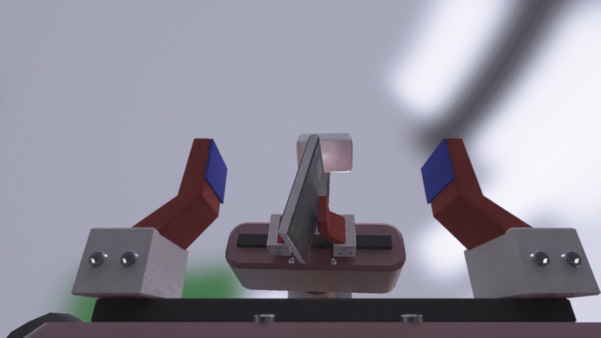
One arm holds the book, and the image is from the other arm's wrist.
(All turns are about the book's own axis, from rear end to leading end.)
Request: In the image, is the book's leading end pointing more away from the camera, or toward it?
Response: toward
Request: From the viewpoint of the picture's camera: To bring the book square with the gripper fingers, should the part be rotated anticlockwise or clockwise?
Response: anticlockwise
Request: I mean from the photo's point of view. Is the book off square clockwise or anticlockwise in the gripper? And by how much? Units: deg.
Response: clockwise, 15°
